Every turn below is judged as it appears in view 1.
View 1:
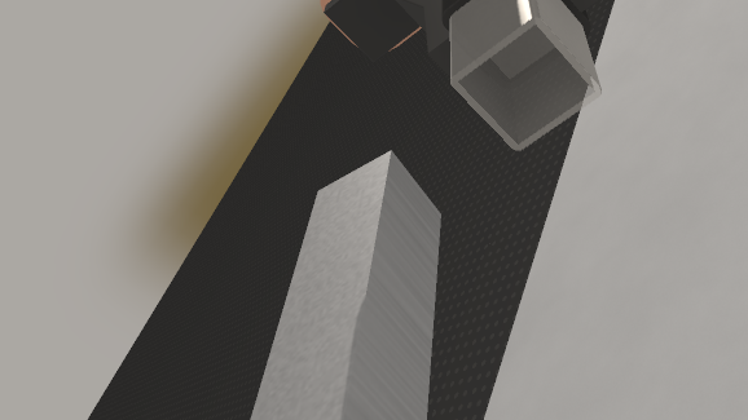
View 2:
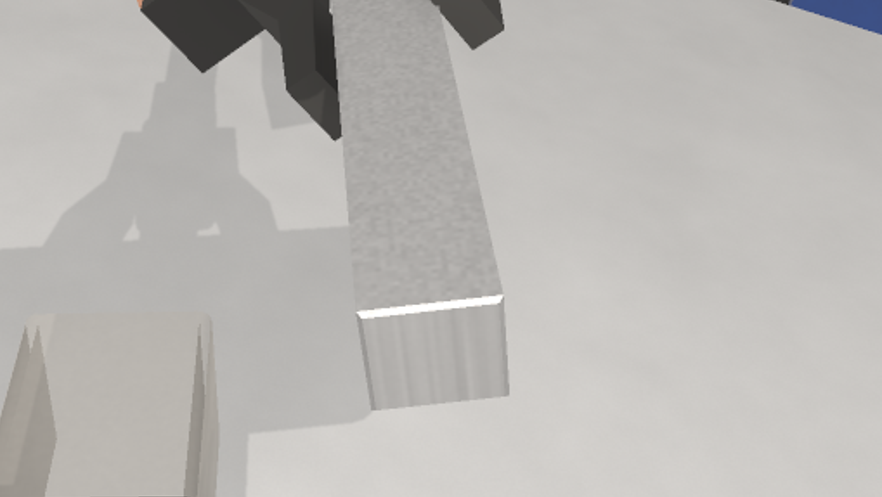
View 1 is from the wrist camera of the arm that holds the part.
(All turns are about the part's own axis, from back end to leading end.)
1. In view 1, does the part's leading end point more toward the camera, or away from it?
away
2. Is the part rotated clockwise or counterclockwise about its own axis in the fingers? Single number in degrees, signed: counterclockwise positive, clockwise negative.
31
